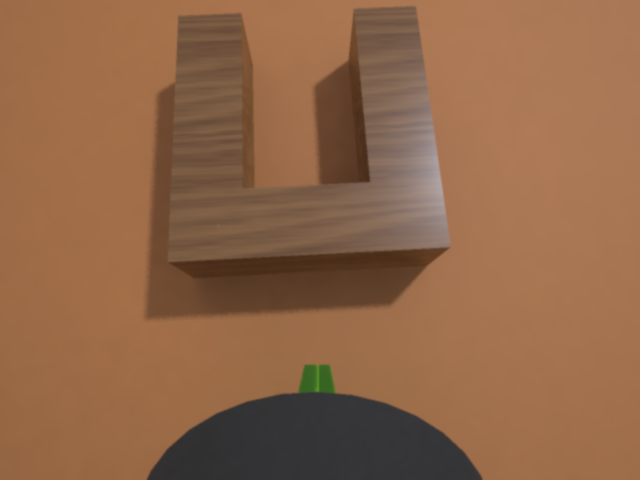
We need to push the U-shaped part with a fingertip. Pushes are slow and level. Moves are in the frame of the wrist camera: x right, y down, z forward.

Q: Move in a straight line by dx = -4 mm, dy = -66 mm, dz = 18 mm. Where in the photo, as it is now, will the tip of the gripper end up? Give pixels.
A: (308, 198)

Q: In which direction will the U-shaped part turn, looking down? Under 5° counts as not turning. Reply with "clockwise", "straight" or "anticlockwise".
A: straight
